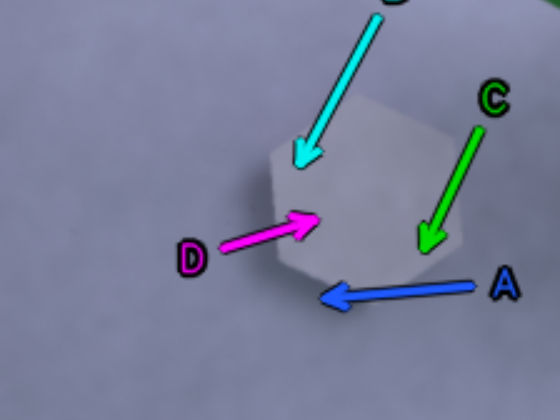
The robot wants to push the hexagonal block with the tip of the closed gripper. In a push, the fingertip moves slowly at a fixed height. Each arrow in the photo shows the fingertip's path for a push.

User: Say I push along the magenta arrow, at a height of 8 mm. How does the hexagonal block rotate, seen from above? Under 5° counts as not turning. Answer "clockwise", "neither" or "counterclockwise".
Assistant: neither
